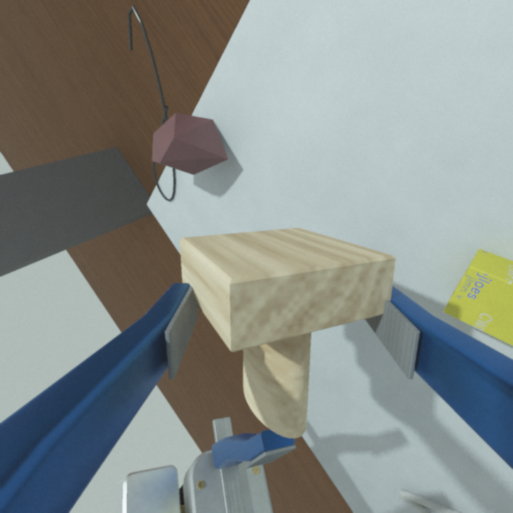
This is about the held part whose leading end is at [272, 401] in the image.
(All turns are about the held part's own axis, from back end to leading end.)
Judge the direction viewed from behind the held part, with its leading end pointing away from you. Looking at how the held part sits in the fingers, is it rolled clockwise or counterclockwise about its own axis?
Counterclockwise

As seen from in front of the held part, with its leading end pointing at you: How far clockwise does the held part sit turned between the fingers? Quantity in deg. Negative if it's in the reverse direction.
25

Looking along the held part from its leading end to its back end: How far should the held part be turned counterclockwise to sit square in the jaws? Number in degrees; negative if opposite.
25
